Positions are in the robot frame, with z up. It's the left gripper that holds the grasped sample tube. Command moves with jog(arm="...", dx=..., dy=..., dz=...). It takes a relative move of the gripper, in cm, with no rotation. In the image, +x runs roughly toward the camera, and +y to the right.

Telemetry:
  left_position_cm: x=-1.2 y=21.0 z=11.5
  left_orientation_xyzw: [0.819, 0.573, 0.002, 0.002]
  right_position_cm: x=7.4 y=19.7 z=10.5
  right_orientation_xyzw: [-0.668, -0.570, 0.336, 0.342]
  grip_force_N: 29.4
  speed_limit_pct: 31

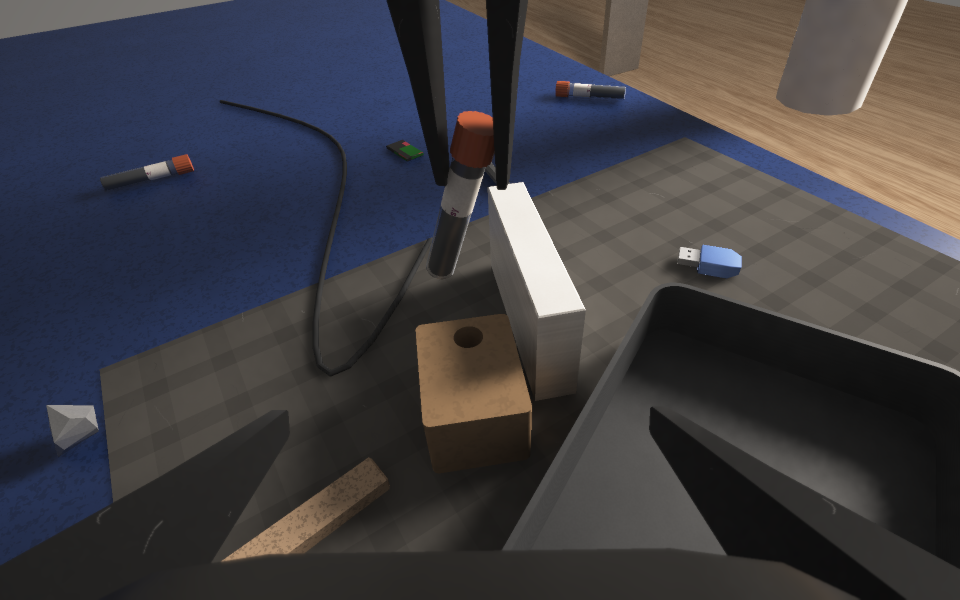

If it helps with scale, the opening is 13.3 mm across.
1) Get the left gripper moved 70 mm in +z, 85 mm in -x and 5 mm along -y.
jog(arm="left", dx=-8.5, dy=-0.5, dz=7.0)
